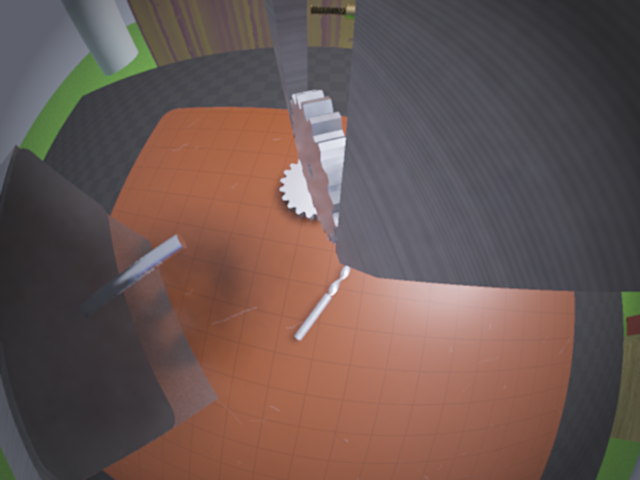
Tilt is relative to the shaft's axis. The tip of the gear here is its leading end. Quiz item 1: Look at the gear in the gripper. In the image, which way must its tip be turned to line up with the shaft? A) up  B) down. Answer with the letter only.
B

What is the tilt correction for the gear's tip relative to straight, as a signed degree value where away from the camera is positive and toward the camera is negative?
-8°
